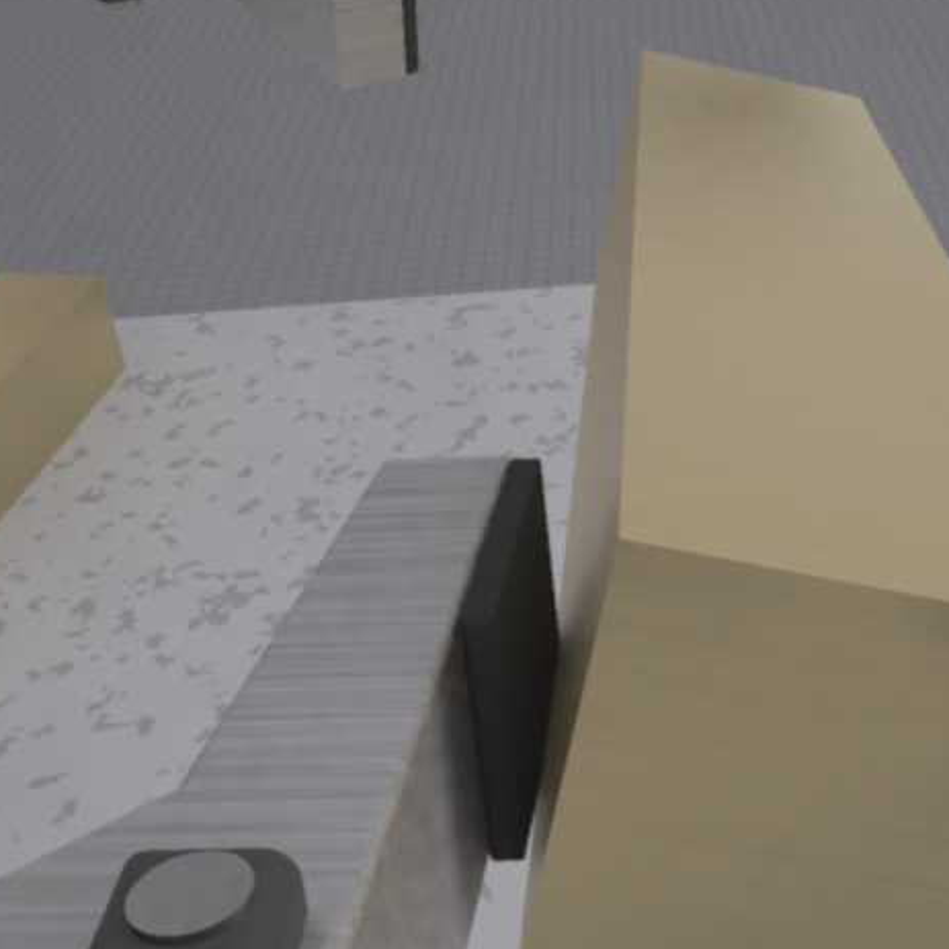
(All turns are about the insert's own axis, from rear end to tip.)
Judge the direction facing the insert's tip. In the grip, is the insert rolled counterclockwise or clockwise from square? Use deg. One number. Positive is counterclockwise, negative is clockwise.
16

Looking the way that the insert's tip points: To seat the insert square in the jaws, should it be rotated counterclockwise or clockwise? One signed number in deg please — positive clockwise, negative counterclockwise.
-16
